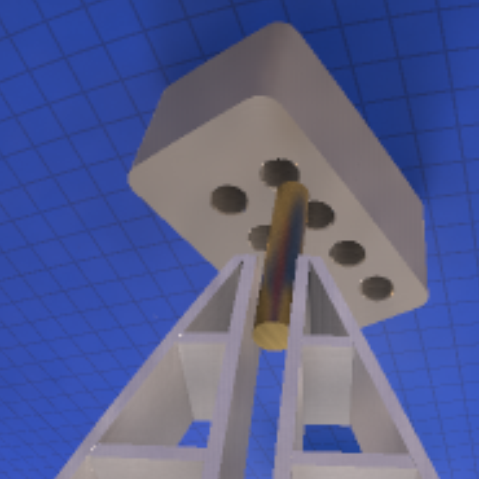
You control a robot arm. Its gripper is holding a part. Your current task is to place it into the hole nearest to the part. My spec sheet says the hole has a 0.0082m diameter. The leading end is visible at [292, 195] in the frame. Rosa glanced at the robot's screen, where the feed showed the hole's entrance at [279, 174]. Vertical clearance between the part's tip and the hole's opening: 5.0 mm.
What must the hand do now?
Swing the part's back end 5.8 degrees farther from the camera, pivoting on its leading end. Shift the part 3.3 mm left and 0.9 mm closer to the camera. Then push it straight in.
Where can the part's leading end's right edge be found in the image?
[308, 197]
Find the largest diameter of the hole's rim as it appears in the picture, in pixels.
39 px
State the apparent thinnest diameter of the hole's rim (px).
30 px
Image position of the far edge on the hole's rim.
[277, 189]
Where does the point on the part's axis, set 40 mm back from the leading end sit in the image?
[273, 330]
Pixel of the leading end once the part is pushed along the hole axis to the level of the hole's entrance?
[294, 180]
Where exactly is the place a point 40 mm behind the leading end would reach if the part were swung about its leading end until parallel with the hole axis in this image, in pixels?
[272, 346]
